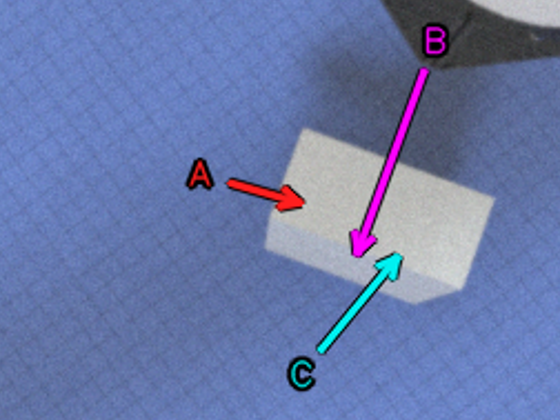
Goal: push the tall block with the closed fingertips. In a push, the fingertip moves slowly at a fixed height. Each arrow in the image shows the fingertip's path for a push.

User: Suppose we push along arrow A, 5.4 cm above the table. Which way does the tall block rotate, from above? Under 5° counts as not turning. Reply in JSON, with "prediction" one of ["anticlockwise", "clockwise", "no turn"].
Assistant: {"prediction": "no turn"}

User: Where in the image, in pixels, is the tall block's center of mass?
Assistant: [365, 226]

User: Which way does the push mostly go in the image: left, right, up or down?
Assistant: right
